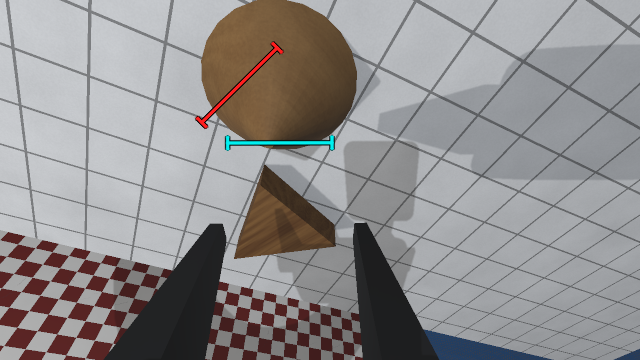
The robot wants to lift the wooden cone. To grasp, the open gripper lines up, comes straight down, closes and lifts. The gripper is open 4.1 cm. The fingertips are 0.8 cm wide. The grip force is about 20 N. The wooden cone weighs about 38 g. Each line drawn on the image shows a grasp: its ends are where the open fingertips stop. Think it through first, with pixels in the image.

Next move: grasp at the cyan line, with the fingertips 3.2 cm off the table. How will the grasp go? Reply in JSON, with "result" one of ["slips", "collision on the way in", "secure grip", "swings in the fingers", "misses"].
Open fingertips: (227, 143) and (332, 142)
Way in: clear.
The fingers overlap it by 1.0 cm from their tips.
They meet a corner or a slope.
That's too steep for friction to hold.
Answer: {"result": "slips"}
